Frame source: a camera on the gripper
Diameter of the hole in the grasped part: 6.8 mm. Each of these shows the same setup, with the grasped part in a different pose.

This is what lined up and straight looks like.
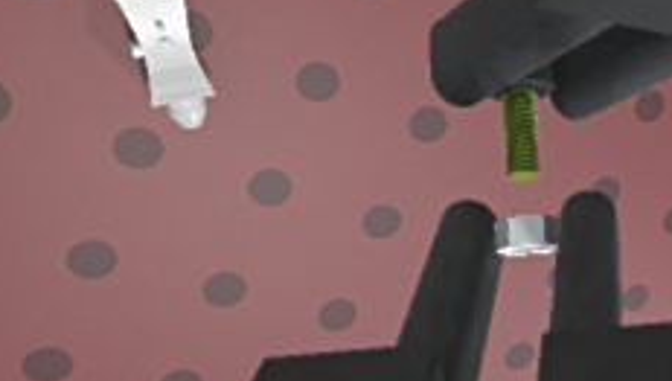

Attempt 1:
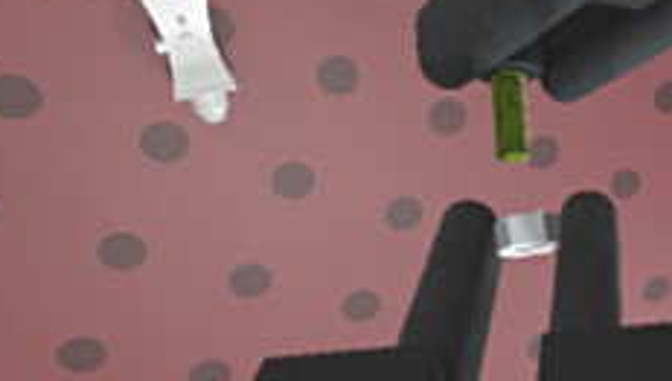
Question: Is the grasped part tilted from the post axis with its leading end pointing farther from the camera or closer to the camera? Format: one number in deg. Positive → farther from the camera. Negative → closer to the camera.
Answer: 3
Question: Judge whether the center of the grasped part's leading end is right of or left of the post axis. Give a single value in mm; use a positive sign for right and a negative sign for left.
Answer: 1.5
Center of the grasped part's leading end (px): [526, 219]
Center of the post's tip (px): [512, 159]
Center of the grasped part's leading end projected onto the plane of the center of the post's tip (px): [522, 158]
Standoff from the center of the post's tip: 10.4 mm

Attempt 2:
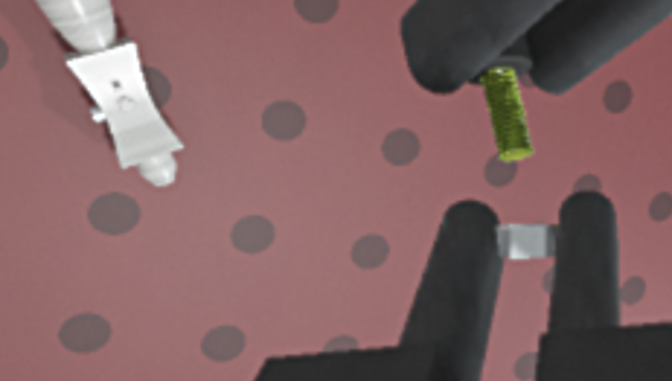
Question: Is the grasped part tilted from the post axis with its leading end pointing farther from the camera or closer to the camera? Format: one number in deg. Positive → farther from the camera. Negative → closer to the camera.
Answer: -14
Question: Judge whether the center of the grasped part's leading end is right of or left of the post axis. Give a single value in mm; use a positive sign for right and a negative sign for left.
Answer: -0.7
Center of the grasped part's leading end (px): [529, 224]
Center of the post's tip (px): [516, 155]
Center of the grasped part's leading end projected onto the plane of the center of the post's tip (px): [513, 157]
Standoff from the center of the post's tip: 11.7 mm

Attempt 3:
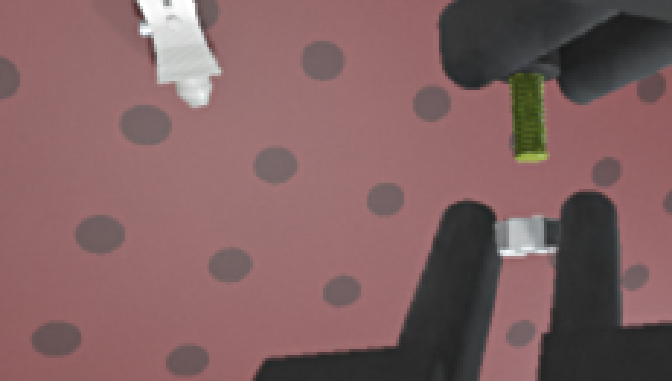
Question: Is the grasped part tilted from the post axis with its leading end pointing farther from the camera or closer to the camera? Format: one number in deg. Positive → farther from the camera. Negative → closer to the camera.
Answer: -2
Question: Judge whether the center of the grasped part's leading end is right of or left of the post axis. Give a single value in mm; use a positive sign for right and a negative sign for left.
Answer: -1.3
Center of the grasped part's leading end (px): [527, 220]
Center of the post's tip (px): [531, 158]
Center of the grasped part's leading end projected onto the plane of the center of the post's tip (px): [523, 154]
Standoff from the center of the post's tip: 11.3 mm
